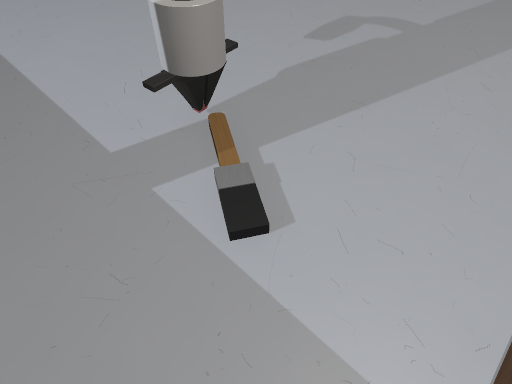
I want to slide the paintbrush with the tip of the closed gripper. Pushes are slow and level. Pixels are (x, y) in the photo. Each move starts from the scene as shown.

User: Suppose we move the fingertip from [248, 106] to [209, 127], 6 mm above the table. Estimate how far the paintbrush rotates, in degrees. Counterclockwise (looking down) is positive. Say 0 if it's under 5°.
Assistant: 16

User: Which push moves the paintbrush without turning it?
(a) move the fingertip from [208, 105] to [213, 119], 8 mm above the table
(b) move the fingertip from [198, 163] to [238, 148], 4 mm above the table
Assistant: (a)

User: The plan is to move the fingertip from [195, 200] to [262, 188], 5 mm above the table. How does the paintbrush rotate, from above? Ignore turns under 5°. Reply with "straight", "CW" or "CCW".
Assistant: CCW

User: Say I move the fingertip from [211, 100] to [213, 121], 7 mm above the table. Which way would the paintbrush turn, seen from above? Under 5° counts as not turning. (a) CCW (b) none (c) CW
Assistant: b

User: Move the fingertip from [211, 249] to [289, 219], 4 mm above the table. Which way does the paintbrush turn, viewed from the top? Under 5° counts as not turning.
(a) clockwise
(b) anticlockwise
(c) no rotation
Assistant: b

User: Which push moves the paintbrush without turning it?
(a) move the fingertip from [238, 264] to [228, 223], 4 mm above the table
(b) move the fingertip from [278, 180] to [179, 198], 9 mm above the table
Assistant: (a)

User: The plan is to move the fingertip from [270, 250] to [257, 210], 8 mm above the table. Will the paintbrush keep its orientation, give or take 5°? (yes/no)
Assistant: yes

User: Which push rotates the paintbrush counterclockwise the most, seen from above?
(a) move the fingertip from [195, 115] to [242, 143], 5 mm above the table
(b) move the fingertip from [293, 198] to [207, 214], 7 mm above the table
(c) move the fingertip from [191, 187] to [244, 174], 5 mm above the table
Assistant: (c)
